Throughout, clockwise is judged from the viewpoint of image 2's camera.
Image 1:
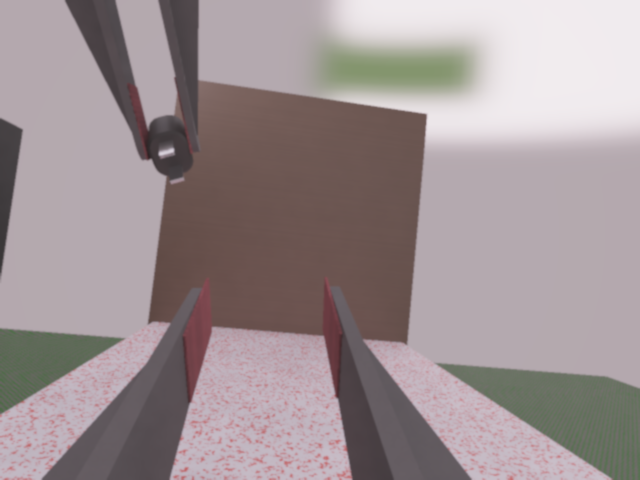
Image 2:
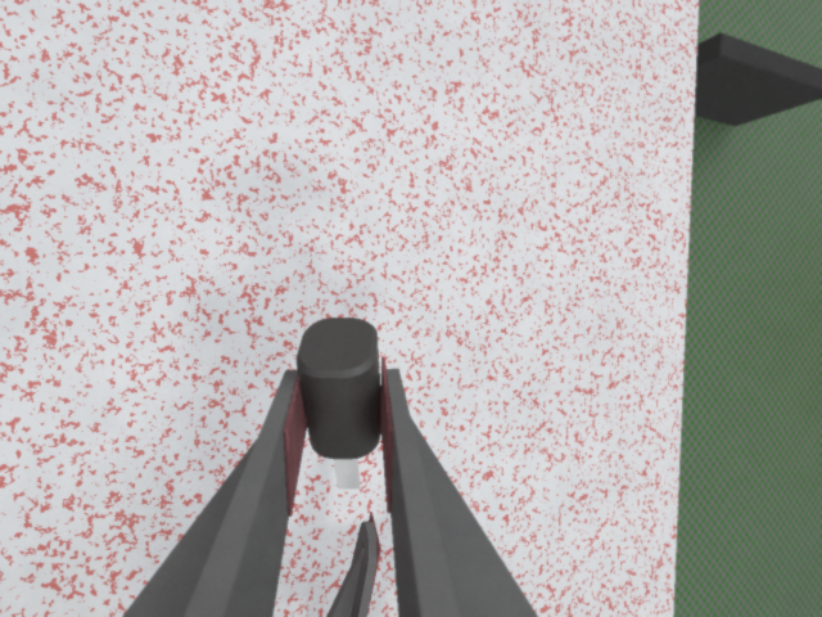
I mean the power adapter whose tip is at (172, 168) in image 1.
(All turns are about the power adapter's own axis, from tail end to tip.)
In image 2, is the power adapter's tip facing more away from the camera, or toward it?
Away

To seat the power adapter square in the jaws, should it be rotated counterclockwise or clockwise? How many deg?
Counterclockwise, 5.3°
